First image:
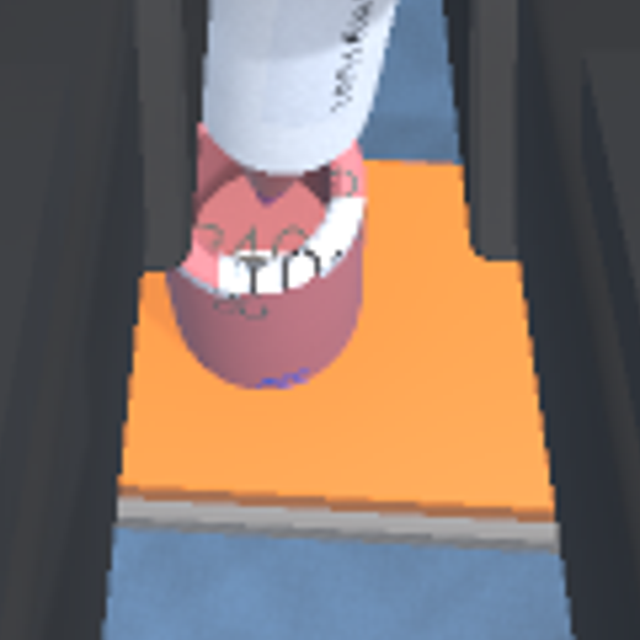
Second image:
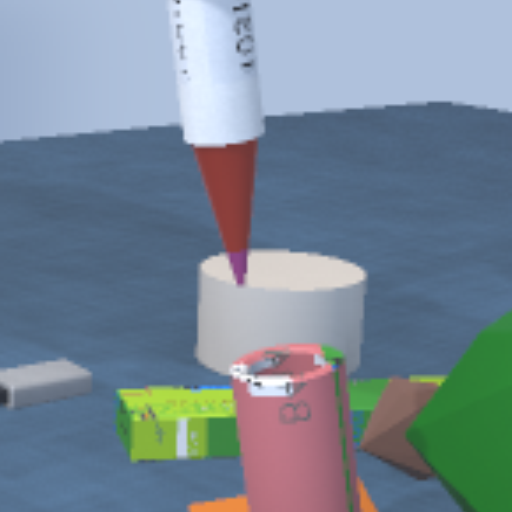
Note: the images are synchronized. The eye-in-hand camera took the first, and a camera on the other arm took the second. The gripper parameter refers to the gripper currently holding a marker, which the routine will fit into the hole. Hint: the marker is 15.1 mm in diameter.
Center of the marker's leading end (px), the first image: [267, 198]
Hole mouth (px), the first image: [256, 181]
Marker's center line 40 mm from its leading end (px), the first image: [291, 40]
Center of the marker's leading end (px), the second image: [241, 284]
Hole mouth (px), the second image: [287, 361]
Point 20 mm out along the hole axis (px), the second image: [275, 264]
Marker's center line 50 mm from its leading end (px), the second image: [212, 29]
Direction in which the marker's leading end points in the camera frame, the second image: [0.10, 0.95, 0.31]
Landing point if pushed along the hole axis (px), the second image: [252, 370]
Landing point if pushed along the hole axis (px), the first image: [272, 253]
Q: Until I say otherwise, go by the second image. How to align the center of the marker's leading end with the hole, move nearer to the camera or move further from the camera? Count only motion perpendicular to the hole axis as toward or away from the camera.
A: Further
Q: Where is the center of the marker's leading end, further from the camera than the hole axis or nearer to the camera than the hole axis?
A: Nearer
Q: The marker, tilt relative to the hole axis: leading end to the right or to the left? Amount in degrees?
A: Left, 1°
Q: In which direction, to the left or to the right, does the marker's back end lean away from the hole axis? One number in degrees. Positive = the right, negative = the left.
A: 1
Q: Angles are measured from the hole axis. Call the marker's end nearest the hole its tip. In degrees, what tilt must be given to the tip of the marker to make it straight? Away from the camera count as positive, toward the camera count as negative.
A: -4°
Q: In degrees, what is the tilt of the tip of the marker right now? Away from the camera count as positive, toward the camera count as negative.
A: +4°
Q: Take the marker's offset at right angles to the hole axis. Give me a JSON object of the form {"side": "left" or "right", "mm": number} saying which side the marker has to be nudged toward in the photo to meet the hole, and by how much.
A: {"side": "right", "mm": 7.0}
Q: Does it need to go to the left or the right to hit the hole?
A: right
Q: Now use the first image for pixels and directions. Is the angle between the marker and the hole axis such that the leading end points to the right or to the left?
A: Left
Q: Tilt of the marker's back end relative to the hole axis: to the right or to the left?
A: Right
